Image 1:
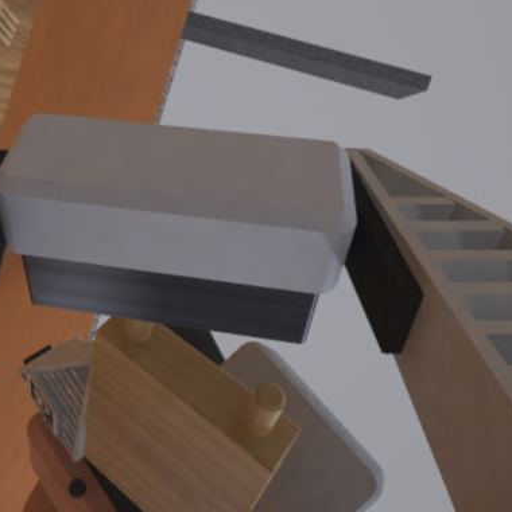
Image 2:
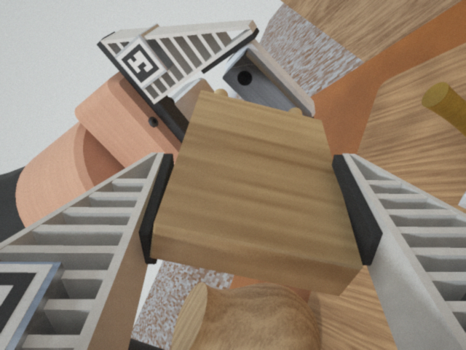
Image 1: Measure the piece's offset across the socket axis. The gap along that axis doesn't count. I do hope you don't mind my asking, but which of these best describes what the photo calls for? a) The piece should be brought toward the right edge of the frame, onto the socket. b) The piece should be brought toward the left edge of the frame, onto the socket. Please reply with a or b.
b
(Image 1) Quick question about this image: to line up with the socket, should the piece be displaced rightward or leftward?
It should be displaced leftward.
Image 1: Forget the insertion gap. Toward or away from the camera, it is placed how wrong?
Too far away from the camera
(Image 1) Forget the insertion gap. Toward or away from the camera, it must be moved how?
Toward the camera
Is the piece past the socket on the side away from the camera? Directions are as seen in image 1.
Yes
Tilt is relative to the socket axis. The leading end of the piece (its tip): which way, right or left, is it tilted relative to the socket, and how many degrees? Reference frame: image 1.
Right, 7°
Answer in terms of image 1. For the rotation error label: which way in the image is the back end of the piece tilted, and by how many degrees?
Left, 7°
